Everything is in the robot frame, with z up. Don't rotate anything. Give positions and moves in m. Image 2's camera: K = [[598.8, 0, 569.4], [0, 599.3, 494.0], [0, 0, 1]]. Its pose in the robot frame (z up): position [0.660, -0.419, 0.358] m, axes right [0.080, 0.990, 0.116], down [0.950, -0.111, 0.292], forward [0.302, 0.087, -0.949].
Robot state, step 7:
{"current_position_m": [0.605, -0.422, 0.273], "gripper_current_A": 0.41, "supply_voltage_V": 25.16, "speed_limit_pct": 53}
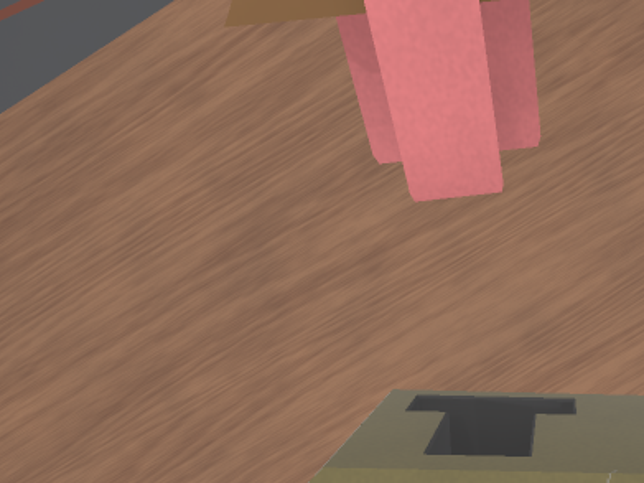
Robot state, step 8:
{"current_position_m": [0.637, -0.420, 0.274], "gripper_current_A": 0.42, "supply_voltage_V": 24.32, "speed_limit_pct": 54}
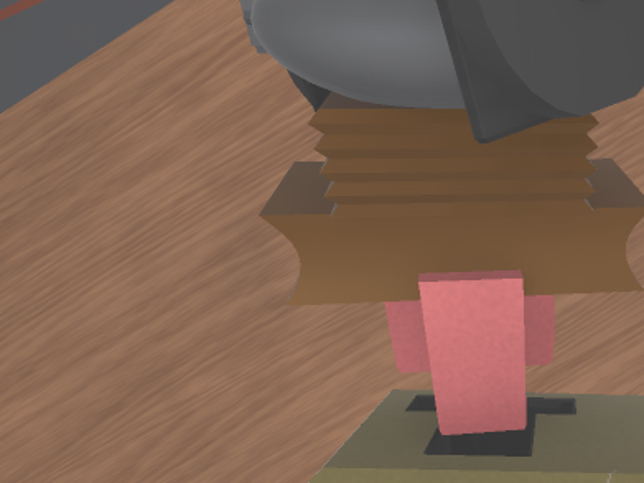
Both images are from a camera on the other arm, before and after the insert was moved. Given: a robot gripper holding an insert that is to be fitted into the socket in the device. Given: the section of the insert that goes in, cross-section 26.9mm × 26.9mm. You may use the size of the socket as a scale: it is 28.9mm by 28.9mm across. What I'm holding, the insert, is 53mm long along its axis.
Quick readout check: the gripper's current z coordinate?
0.274 m
